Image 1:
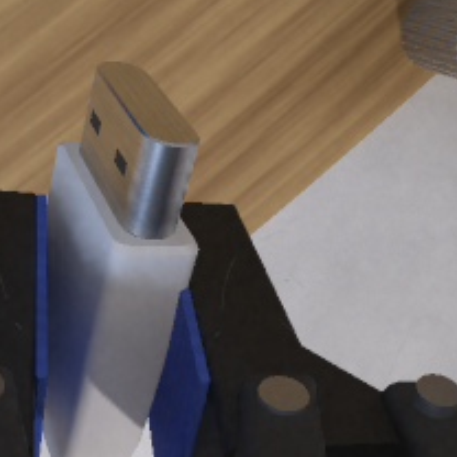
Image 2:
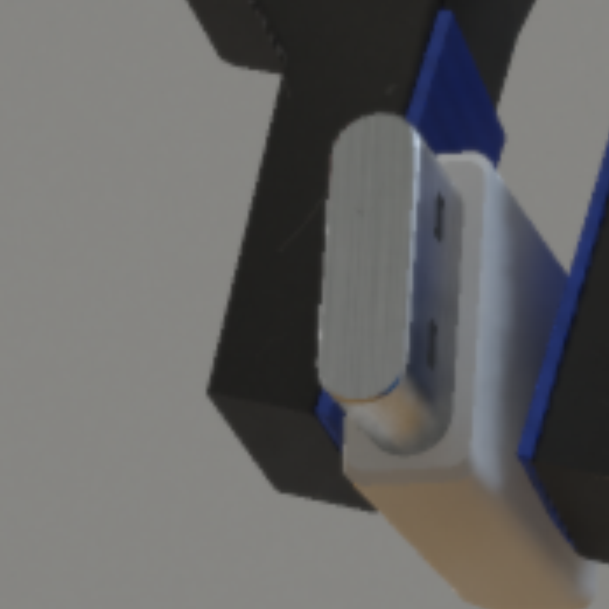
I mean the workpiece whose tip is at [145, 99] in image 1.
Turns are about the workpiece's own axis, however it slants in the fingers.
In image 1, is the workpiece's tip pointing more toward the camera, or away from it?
toward
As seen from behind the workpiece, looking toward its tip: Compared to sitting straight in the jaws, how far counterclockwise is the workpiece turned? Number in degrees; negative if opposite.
-13
